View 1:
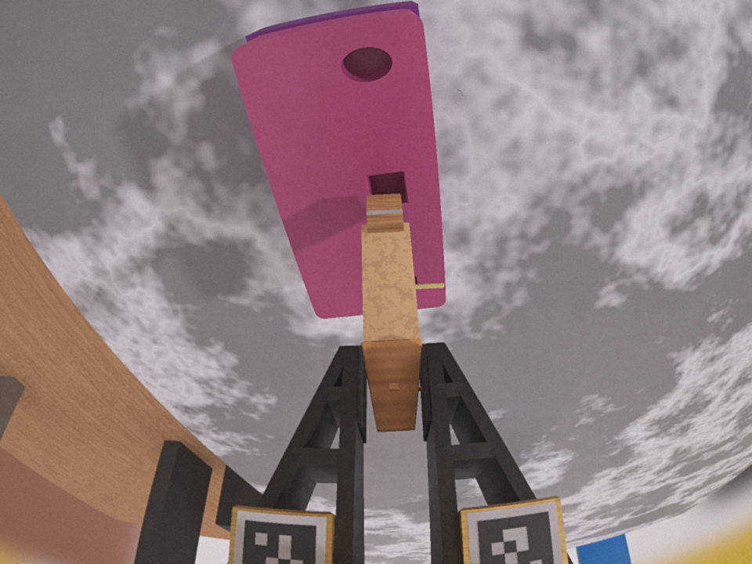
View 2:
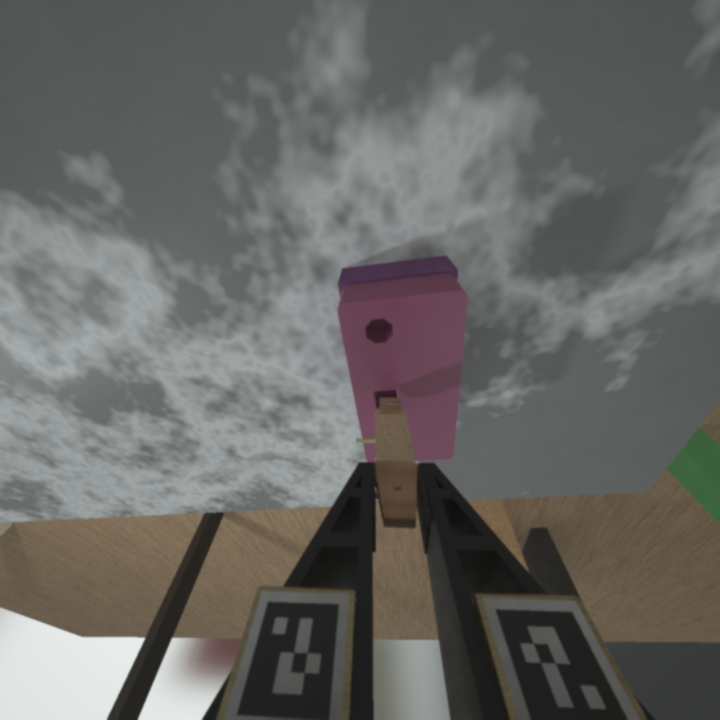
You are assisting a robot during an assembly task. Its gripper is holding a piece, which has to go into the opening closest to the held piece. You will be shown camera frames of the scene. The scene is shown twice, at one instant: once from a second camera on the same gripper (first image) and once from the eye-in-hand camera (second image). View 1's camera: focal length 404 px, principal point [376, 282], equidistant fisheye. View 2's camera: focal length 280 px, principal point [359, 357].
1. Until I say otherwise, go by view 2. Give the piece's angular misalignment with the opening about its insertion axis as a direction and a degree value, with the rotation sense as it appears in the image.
clockwise 6 deg

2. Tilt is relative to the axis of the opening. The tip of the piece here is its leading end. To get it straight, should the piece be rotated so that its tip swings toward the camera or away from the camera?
Toward the camera

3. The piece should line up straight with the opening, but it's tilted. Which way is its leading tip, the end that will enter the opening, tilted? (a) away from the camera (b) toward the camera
a

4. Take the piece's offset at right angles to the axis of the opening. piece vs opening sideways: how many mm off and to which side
1.2 mm, right

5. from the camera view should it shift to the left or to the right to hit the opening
to the left

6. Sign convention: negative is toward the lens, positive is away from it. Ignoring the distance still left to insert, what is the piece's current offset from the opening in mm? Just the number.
-1.3

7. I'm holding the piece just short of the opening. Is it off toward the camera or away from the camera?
It's off toward the camera.
